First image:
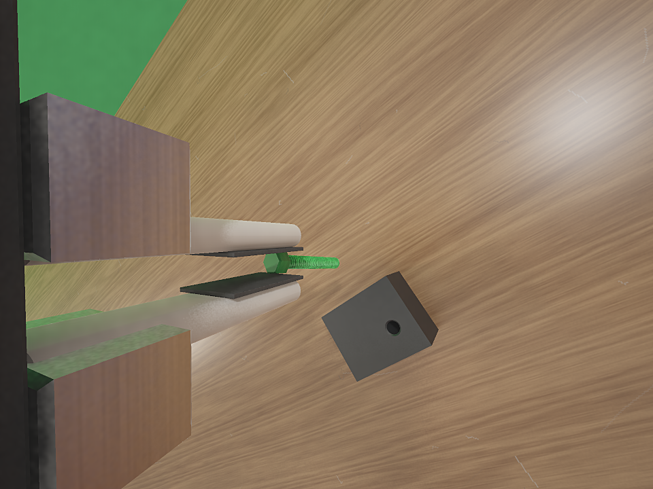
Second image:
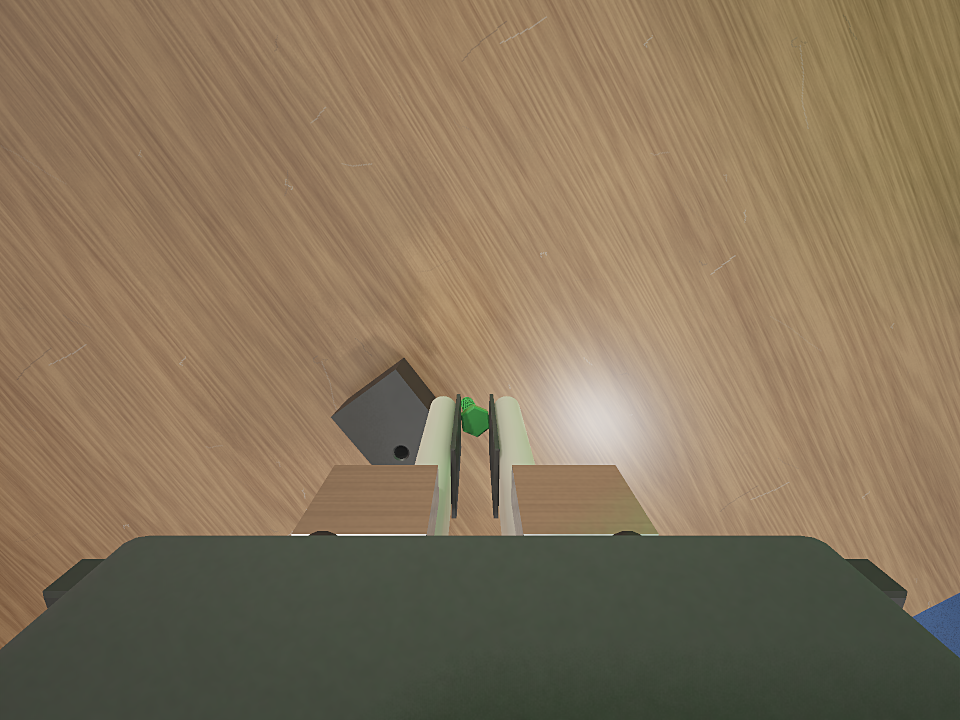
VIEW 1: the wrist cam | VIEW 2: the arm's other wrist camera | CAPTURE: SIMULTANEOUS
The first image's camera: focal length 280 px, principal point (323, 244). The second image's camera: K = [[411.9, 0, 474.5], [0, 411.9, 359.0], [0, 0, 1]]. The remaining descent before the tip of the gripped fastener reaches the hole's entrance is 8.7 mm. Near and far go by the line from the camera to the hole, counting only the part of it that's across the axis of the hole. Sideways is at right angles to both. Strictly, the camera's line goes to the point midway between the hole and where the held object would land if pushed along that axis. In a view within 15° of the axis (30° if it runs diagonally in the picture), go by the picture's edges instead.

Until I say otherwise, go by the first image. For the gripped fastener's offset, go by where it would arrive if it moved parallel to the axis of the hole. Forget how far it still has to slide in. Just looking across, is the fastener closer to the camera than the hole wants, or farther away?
farther away
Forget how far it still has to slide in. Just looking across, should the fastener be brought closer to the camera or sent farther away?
closer
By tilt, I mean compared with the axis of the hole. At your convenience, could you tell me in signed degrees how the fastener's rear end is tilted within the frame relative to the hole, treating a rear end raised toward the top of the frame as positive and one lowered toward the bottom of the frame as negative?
+8°
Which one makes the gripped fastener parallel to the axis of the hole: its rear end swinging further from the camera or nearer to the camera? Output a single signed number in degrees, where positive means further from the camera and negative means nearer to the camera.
-7
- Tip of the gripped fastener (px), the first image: (335, 263)
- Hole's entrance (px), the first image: (392, 328)
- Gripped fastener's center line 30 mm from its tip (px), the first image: (284, 261)
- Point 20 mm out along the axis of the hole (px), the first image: (378, 342)
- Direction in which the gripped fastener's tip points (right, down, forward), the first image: [0.62, 0.07, 0.79]
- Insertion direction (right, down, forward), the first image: [0.48, 0.00, 0.88]
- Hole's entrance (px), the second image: (400, 453)
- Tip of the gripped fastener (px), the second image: (467, 403)
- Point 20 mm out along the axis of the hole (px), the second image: (392, 477)
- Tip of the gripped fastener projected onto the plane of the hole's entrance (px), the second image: (466, 396)
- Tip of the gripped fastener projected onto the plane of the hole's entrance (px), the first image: (343, 261)
